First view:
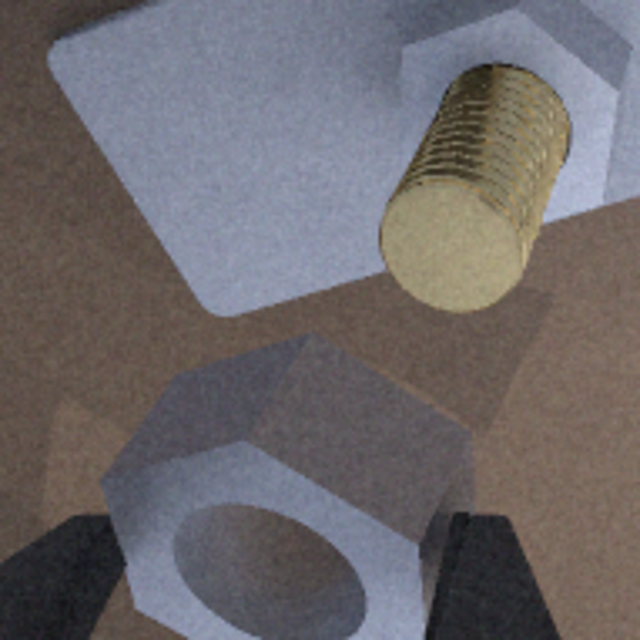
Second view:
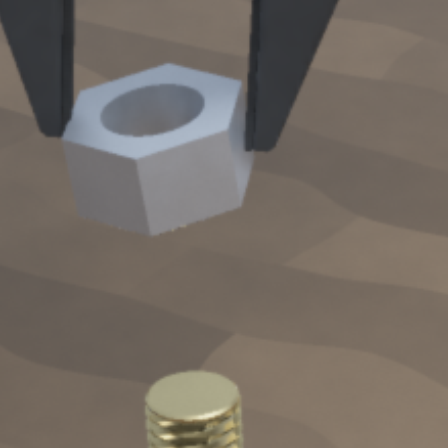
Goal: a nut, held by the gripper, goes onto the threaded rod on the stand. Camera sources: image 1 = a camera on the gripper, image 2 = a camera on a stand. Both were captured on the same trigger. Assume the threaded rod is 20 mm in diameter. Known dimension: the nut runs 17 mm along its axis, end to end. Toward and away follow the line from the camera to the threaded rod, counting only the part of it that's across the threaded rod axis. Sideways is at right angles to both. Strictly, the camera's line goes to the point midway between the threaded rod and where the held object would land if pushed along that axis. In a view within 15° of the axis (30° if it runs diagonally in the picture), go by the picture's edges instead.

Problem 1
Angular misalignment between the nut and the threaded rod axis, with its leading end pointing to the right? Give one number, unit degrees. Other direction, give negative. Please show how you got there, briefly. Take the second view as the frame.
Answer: Leading end at [167, 187]
10 mm back along its center line: [158, 142]
If it were straight, that would be at [163, 140]
The difference has a component of 5.5 px to the left
At about 5.21 px/mm, that's 5.5 / 5.21 = 1.1 mm
Its back end leans asin(1.1 / 10) = 6° that way, so its leading end points to the right
Answer: 6
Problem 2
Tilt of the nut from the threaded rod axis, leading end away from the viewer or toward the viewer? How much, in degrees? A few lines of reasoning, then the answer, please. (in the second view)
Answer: Leading end at [167, 187]
10 mm back along its center line: [158, 142]
If it were straight, that would be at [163, 140]
The difference has a component of 1.3 px toward the viewer
At about 2.22 px/mm, that's 1.3 / 2.22 = 0.6 mm
Its back end leans asin(0.6 / 10) = 3° that way, so its leading end points away from the viewer
Answer: away, 3°
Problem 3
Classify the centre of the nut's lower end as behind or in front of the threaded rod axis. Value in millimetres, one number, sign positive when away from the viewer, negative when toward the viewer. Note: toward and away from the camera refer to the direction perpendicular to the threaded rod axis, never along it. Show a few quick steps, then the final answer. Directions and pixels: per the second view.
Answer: The second view: leading end at [167, 187], threaded rod at [192, 393]
The first view: leading end at [332, 467], threaded rod at [449, 251]
Let g be the gap along the axis, d the offset away from the second view's camera, and s the offset to the right in the second view
s ≈ -2.2 mm
In the second view it looks 40.1 mm out along the axis: 0.86 g + 0.5 d = 40.1
In the first view it looks 26.2 mm out along the axis: 0.55 g - 0.7 d - 0.46 s = 26.2
Solving: g = 46.4 mm, d = 0.4 mm
Answer: 0.4
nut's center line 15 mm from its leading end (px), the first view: [277, 565]
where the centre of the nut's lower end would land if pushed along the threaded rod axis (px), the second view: [181, 393]
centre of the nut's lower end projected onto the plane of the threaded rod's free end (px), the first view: [433, 251]
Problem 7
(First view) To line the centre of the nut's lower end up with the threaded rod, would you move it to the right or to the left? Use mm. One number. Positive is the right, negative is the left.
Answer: 1.9
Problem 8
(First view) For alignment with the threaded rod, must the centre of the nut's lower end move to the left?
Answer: no
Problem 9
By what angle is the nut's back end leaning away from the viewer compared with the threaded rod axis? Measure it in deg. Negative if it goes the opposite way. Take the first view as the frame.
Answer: 6
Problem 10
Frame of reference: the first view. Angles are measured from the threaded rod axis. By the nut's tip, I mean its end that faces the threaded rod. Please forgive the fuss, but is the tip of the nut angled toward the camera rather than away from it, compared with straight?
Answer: Yes
